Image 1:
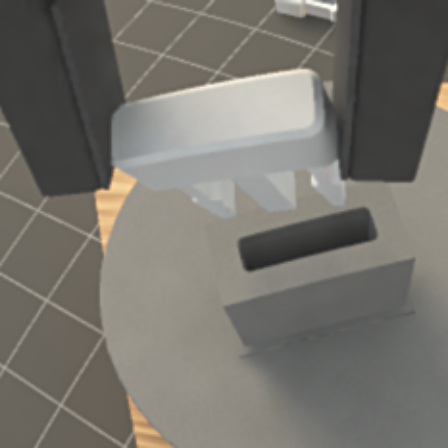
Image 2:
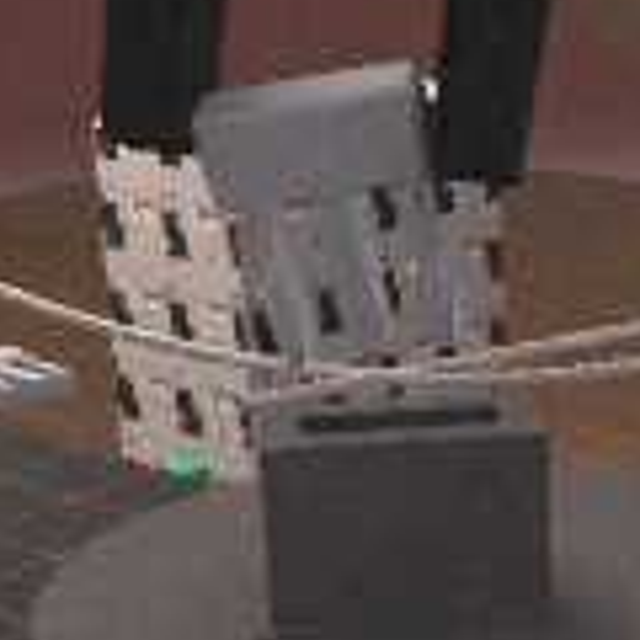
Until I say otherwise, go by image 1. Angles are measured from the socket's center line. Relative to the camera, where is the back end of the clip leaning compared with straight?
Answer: Toward the camera
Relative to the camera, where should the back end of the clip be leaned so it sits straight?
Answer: Away from the camera
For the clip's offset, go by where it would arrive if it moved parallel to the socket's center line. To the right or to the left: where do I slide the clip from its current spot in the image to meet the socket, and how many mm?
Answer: To the right, 3.3 mm
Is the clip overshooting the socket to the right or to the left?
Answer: left
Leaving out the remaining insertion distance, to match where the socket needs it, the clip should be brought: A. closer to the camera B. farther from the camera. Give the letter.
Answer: A
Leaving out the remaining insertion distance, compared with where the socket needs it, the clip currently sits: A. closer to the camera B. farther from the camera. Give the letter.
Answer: B
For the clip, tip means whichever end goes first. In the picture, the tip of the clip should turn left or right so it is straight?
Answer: left
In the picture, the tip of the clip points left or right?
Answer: right
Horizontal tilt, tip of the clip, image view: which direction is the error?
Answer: Right
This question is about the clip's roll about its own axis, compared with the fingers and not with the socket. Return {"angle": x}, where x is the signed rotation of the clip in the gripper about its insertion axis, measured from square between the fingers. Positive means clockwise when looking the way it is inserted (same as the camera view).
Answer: {"angle": -2}
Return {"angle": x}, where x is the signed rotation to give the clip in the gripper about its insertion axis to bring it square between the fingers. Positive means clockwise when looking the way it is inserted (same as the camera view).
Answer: {"angle": 2}
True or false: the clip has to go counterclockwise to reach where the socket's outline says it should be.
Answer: True.
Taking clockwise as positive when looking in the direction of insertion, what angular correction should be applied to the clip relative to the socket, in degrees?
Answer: -14°
